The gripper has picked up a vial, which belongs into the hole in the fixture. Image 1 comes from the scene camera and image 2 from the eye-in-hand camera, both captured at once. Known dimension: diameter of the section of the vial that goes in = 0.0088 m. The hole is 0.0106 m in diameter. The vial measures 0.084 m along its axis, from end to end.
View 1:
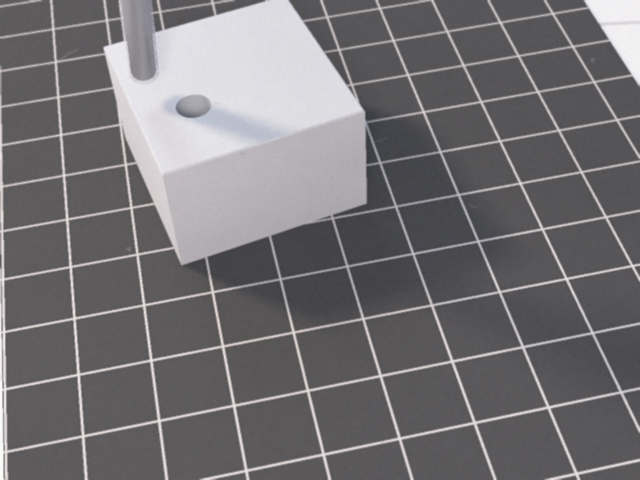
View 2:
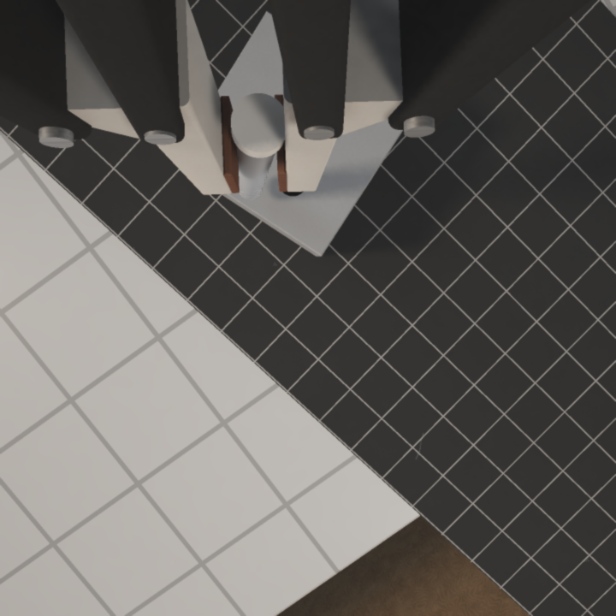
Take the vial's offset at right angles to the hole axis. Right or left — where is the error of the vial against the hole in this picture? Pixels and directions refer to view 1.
Left
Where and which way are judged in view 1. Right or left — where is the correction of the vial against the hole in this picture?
Right
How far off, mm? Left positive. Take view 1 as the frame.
12.4 mm
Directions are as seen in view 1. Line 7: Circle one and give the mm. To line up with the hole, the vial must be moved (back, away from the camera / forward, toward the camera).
Forward, toward the camera, 8.8 mm
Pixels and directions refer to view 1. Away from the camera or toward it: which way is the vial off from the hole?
away
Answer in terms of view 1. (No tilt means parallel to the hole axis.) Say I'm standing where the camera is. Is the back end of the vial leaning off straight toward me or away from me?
Toward
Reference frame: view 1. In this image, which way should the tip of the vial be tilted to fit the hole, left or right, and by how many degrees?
Right, 4 degrees
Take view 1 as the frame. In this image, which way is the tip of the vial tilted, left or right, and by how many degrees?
Left, 4 degrees
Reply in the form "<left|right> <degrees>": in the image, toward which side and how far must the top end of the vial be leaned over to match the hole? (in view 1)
left 4
